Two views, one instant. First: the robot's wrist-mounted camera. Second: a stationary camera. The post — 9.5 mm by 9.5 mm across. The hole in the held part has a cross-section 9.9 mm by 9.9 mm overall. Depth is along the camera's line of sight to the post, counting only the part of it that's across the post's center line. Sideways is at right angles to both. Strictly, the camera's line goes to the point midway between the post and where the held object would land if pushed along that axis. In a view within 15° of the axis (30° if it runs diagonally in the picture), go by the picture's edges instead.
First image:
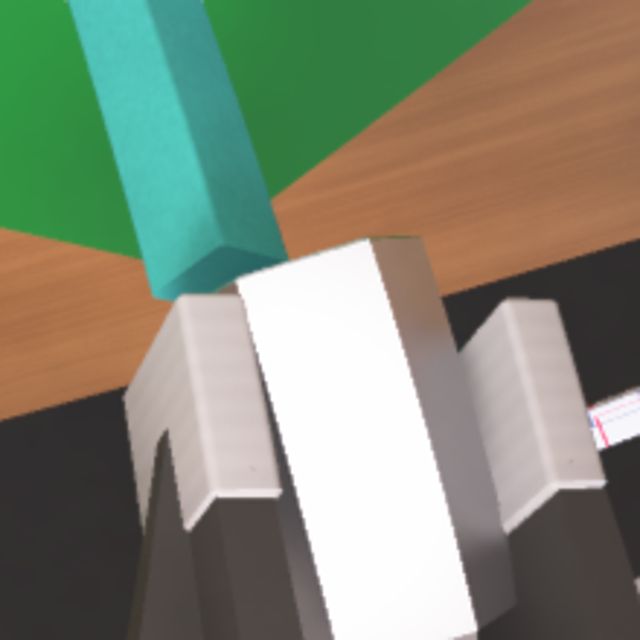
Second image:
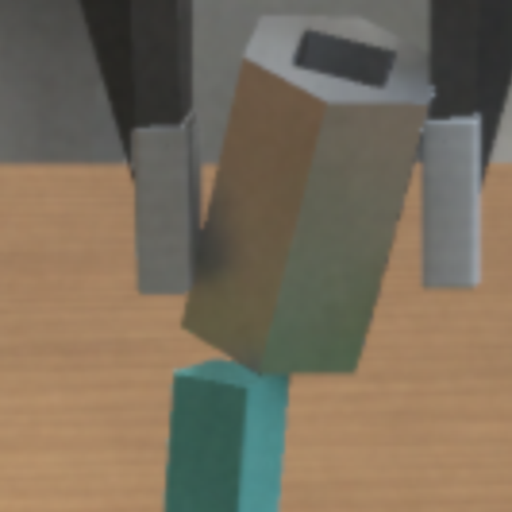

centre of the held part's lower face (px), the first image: (299, 272)
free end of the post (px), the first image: (221, 279)
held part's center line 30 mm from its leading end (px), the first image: (395, 616)
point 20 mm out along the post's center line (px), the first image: (278, 488)
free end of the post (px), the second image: (232, 372)
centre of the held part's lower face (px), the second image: (275, 328)
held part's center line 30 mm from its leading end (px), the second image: (340, 74)
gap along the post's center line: 4 mm
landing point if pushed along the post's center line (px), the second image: (273, 361)
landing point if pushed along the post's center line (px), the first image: (288, 235)
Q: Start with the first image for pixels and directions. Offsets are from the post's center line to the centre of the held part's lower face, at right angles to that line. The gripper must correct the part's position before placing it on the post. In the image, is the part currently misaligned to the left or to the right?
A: To the right
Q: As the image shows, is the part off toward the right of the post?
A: Yes
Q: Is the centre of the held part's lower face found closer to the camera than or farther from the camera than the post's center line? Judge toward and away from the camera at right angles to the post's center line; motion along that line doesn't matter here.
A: closer
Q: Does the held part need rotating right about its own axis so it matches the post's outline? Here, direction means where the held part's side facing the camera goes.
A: yes
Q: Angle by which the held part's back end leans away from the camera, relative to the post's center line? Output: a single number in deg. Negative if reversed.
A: +18.7
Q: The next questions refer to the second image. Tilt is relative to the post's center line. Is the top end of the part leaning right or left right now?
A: Right
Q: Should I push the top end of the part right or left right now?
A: Left
